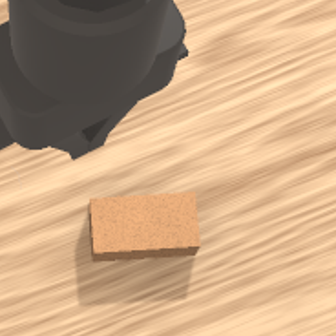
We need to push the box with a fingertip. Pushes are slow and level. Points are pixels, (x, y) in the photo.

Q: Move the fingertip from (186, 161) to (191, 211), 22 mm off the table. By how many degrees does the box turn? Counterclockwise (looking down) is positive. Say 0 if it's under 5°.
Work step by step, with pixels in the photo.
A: In the photo, it goes mostly down.
The center of mass is at (143, 227). Projected to the push's height, it's at (144, 223).
The push's line passes right of the center of mass.
Pushing down, right of the center of mass, turns it clockwise.
Answer: -32
